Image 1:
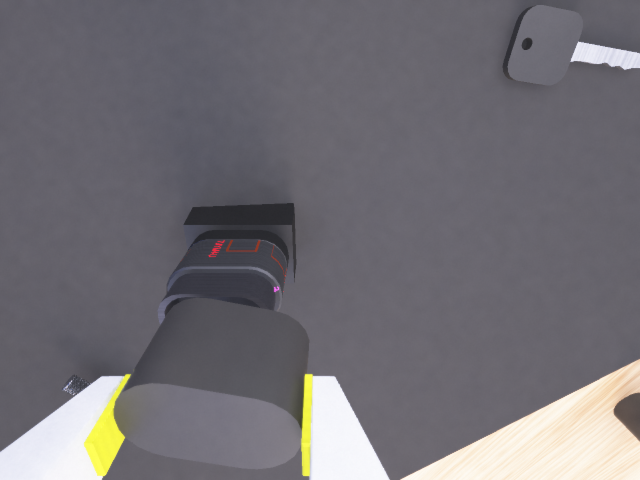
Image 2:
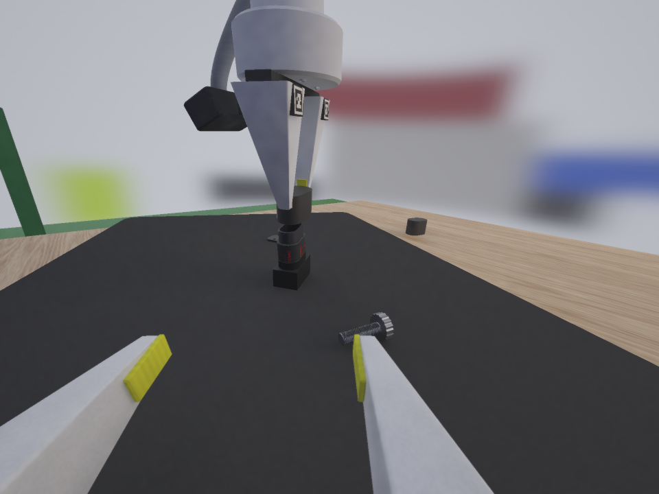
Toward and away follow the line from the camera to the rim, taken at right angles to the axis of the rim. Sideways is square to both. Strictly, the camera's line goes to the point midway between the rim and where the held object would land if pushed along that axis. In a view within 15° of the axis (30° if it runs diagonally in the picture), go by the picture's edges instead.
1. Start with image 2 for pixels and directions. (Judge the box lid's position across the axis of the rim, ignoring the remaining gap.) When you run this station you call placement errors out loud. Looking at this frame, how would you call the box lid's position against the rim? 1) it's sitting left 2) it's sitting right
2

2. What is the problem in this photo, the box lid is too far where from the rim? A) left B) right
B

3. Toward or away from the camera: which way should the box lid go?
Toward the camera

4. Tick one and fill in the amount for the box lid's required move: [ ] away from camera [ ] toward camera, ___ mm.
Toward camera, 7 mm

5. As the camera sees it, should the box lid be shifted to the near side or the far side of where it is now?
the near side

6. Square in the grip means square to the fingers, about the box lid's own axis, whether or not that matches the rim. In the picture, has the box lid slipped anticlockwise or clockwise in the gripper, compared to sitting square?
clockwise

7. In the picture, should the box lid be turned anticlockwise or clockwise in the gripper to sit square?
anticlockwise

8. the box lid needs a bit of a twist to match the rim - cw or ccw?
ccw

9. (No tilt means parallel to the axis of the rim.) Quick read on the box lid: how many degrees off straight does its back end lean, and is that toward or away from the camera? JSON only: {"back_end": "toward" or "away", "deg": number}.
{"back_end": "toward", "deg": 2.7}

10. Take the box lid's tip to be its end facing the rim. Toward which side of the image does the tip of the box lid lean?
Left

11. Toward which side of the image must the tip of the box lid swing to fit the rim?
Right

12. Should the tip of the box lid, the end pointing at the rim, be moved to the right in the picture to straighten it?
Yes
